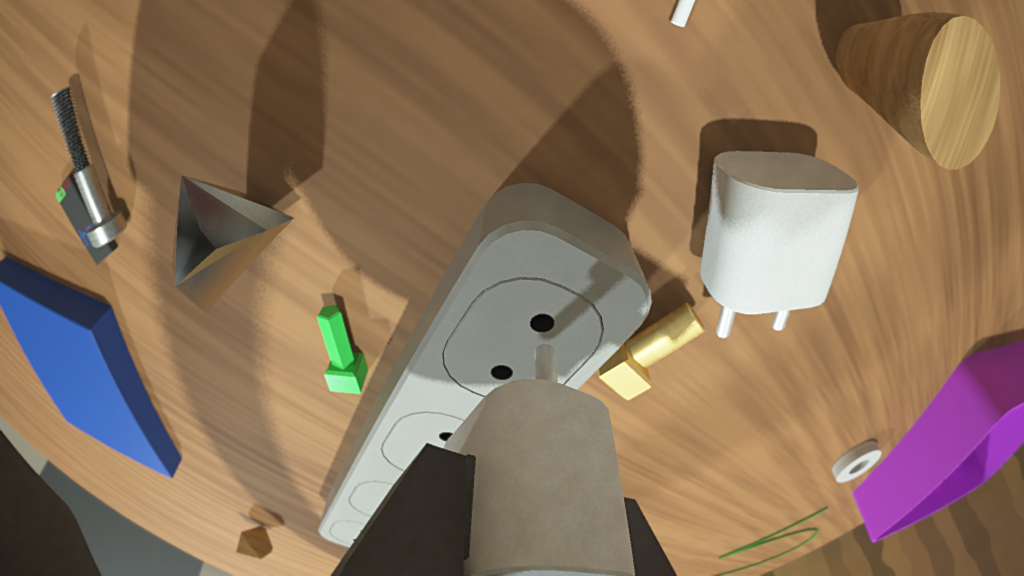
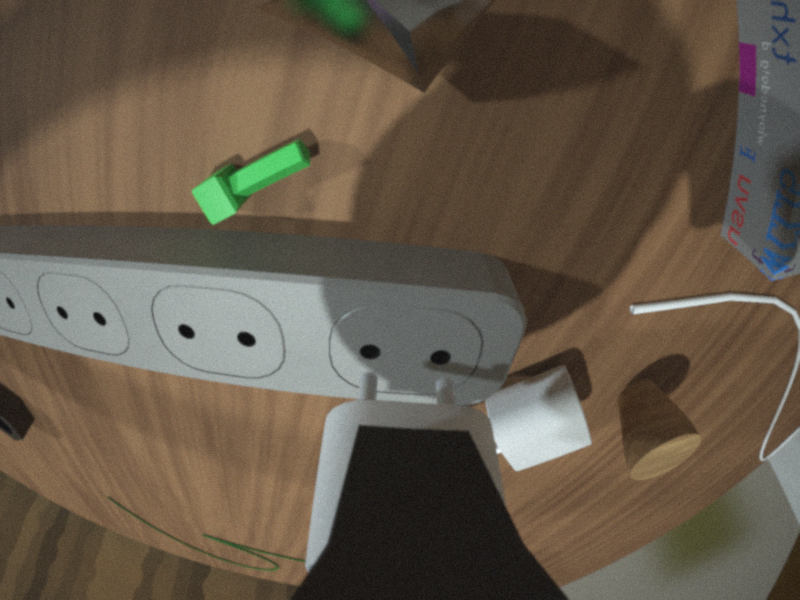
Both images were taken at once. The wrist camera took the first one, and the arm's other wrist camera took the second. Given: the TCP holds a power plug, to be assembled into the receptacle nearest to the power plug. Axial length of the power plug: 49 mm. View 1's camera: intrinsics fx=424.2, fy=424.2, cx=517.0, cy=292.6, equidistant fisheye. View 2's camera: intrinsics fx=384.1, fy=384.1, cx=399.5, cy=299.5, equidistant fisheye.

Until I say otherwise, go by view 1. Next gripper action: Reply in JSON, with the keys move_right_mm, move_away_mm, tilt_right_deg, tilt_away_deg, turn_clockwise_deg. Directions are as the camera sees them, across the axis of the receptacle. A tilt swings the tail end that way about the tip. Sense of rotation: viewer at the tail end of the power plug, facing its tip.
{"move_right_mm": -0.1, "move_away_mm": 0.2, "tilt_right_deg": 0, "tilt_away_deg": 0, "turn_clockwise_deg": 0}
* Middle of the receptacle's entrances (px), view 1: [520, 349]
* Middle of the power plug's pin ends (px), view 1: [521, 376]
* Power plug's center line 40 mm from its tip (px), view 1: [522, 549]
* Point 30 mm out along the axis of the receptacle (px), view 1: [521, 457]
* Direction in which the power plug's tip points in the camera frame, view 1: [0.00, -0.59, 0.81]
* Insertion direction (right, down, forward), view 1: [0.00, -0.59, 0.81]
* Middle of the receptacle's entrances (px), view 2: [405, 355]
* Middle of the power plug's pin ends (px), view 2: [406, 379]
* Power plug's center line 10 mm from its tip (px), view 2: [407, 411]
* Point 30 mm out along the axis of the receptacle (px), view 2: [407, 452]
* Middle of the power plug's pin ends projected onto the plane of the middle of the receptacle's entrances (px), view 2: [406, 355]
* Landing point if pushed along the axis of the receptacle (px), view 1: [521, 348]
